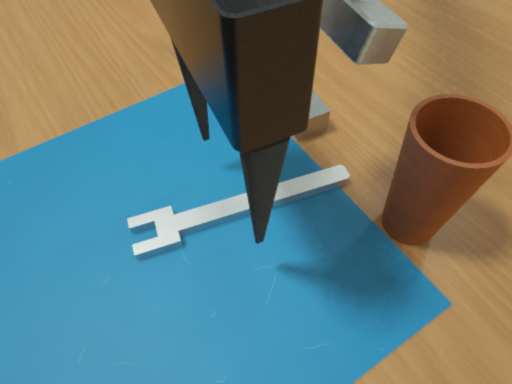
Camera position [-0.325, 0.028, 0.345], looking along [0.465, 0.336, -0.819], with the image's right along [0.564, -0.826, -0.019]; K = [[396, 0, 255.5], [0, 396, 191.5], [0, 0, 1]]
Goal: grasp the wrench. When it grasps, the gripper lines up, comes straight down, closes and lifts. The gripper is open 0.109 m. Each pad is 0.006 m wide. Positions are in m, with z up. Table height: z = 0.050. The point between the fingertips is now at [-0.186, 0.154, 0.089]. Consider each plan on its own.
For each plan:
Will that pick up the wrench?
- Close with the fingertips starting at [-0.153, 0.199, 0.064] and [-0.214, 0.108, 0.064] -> No
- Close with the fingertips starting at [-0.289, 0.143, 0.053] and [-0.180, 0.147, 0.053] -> No
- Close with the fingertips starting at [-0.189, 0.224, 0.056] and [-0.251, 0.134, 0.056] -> Yes
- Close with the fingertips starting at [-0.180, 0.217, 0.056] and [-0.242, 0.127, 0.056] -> Yes
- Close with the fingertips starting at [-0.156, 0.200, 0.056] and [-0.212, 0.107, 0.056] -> Yes
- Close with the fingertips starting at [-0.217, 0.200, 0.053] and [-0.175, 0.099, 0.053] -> No
